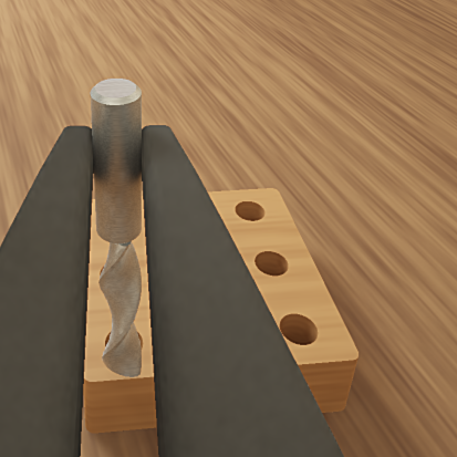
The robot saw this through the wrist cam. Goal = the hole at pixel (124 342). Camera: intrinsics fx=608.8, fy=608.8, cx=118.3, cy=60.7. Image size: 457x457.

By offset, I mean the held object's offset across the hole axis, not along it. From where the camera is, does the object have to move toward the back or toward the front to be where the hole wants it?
back
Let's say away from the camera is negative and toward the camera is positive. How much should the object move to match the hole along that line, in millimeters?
-11.1 mm
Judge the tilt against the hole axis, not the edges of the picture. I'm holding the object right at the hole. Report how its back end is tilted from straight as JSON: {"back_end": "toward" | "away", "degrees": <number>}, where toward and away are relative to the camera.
{"back_end": "away", "degrees": 1.6}
